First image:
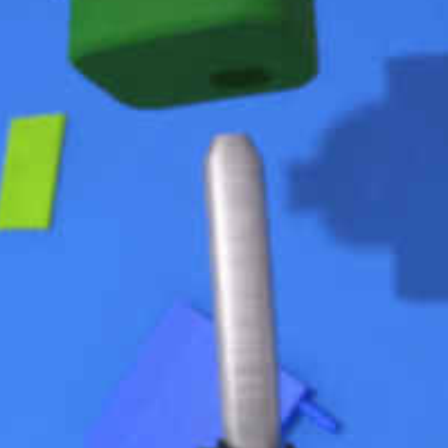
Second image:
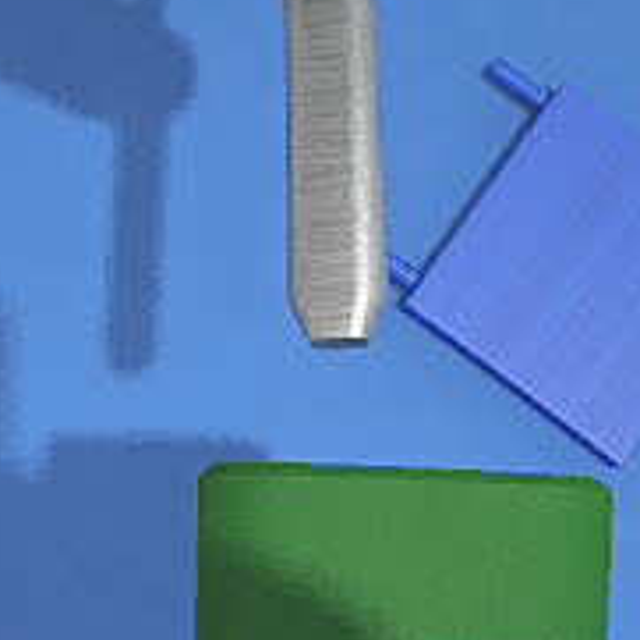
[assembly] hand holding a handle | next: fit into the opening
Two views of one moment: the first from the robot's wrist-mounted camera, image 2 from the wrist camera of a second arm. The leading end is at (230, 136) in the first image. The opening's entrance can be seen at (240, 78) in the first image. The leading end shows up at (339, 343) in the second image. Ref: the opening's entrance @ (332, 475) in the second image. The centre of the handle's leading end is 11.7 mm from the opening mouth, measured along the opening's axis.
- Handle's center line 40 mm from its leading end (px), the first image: (250, 403)
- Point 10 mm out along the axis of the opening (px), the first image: (241, 136)
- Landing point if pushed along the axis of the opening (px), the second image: (337, 473)
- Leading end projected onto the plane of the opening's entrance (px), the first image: (229, 67)

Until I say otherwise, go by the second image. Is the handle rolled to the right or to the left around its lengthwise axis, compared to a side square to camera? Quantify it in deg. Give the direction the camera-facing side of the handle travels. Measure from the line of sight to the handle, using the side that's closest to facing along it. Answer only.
Left, 13°

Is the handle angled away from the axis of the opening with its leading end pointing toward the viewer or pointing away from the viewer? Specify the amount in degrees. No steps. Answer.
Toward, 10°

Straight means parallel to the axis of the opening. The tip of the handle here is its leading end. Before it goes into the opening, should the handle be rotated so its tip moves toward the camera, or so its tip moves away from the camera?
It should be rotated so its tip moves away from the camera.

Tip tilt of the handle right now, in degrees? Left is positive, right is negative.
-2°

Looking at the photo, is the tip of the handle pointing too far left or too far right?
It's pointing too far right.

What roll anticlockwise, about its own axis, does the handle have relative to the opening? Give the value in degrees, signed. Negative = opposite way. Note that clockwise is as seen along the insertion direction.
-19

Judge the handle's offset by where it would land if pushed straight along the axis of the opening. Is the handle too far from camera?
No

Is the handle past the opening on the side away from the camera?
No

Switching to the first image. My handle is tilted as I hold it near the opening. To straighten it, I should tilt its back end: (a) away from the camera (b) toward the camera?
b
